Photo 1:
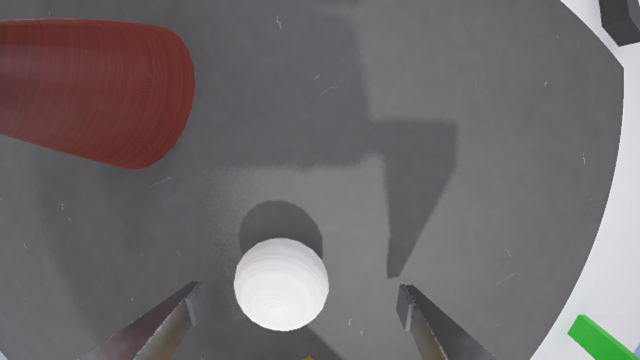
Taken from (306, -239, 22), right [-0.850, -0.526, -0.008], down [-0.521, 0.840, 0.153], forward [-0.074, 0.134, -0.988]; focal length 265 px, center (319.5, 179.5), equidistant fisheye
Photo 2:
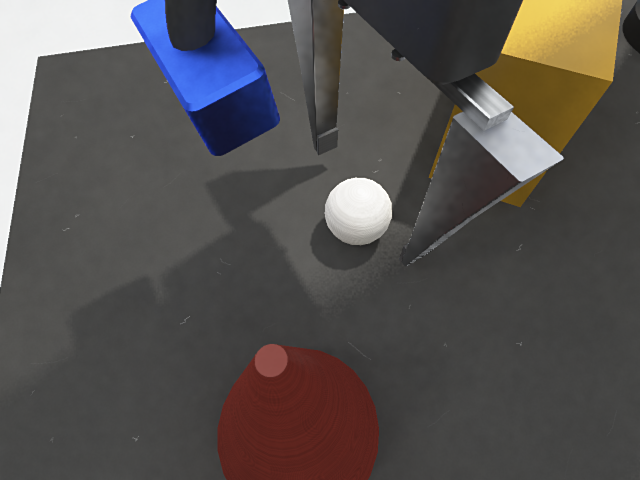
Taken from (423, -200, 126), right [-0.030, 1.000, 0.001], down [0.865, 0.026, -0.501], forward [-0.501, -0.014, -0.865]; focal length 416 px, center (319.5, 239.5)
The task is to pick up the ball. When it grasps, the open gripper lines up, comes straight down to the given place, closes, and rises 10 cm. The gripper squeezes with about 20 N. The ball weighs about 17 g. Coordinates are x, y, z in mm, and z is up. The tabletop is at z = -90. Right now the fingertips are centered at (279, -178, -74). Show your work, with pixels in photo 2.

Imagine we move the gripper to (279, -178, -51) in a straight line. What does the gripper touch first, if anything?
Path of the gripper's tip: (365, 199) to (369, 173)
Height above the table: 16 mm to 39 mm
Nothing is in the way.
Answer: Nothing
